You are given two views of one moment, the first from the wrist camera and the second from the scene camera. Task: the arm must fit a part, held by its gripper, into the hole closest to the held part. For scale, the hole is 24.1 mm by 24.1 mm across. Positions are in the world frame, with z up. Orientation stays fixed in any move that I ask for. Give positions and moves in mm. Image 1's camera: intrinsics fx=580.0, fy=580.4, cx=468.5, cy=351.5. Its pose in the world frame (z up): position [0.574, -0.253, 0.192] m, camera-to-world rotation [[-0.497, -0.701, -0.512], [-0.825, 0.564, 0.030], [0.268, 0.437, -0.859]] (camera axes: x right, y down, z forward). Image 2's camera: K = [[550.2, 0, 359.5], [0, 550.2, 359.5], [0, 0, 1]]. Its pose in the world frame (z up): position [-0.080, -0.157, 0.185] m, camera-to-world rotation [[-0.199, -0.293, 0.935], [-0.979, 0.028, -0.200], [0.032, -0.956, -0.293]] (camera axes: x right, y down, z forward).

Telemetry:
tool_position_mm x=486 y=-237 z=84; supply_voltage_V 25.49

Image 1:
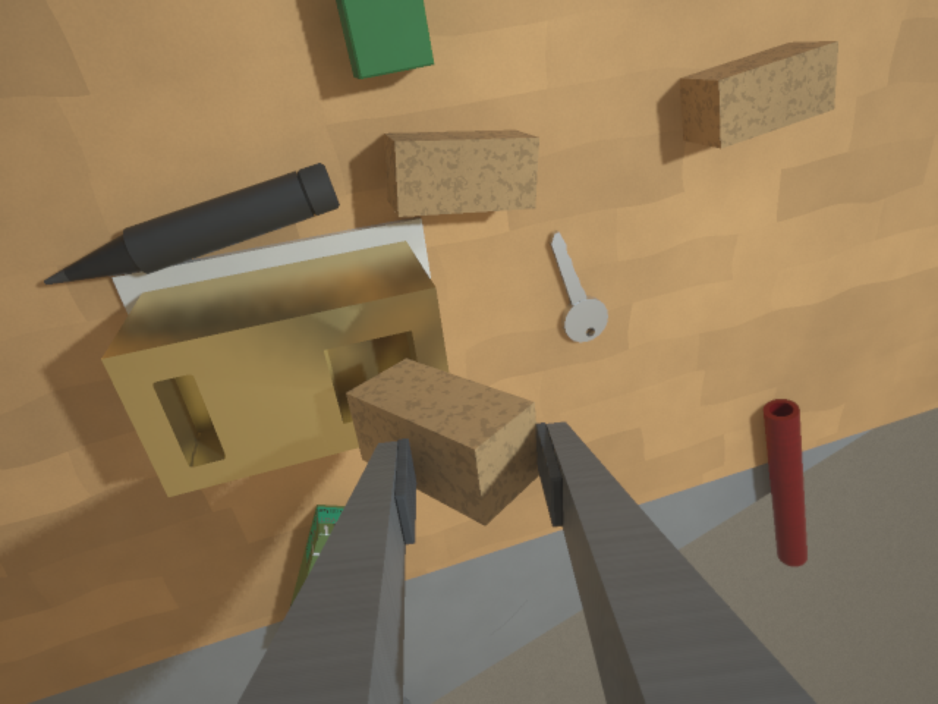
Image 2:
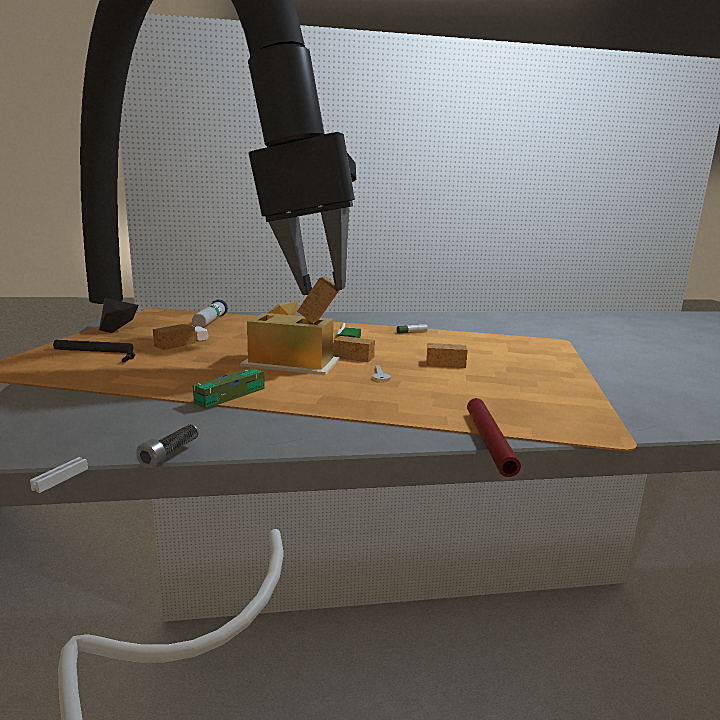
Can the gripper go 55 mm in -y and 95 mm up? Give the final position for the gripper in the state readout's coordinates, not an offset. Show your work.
Now at x=486 y=-237 z=84
Move by x=0 y=-55 z=95
x: 486 + 0 = 486
y: -237 - 55 = -292
z: 84 + 95 = 179
Final answer: x=486 y=-292 z=179

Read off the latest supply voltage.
25.49 V
